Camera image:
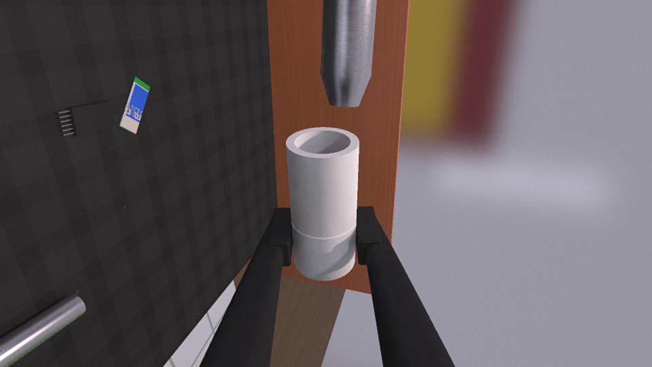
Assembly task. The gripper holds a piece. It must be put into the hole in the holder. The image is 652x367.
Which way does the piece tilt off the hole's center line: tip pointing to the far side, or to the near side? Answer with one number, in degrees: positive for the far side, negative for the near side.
-13
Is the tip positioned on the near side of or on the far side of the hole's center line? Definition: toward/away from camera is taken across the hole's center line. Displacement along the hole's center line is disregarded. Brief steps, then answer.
Tip at [343, 105], hole at [322, 141]
Gap along the axis ≈ 8.9 mm
Pushed straight in, it lands at [343, 133]
Its miss has a component of 7.6 px to the far side
Scale that way ≈ 1.39 px/mm
Offset = 7.6 / 1.39 = 5.5 mm
Answer: far side
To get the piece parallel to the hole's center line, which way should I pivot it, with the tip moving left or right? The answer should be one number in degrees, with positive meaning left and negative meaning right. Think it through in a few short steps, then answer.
Tip at [343, 105]
20 mm back along its center line: [348, 31]
If it were straight, that would be at [345, 32]
The difference has a component of 3.7 px right
At about 3.72 px/mm, that's 3.7 / 3.72 = 1.0 mm
Its tail end leans asin(1.0 / 20) = 3° that way, so its tip points left
Answer: -3
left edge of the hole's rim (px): [294, 141]
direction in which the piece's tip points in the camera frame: [-0.04, 0.95, 0.30]
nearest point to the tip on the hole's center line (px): [322, 111]
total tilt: 13°
